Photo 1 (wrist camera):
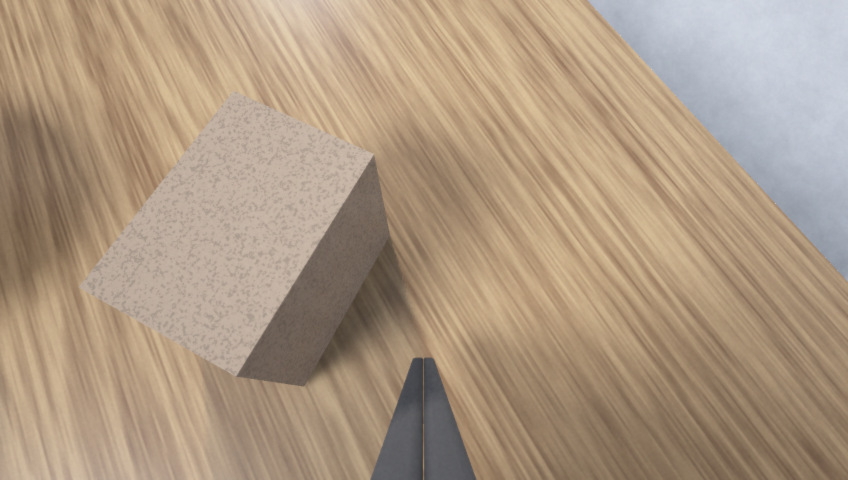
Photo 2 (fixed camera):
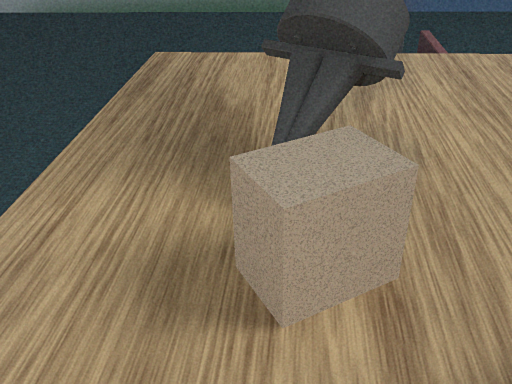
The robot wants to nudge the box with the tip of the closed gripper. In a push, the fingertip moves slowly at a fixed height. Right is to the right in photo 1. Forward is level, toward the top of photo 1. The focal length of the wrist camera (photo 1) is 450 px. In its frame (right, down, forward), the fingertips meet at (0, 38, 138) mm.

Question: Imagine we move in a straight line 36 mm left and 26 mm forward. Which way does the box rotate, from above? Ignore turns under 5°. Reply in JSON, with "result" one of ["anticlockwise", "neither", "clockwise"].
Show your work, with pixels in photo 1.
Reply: The push goes from (423, 365) to (311, 283).
In photo 1, it goes mostly left.
The center of mass is at (272, 254). Projected to the push's height, it's at (282, 264).
The push's line passes through the center of mass.
Pushing left, through the center of mass, slides it with almost no turn.
Answer: {"result": "neither"}

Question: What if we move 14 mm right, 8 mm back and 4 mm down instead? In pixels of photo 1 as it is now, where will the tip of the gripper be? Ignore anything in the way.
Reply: (469, 393)

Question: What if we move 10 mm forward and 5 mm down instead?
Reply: (423, 333)

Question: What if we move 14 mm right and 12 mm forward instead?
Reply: (466, 327)

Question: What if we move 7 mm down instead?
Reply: (423, 367)

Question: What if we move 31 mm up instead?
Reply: (423, 355)

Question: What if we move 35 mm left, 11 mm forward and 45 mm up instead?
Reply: (265, 298)
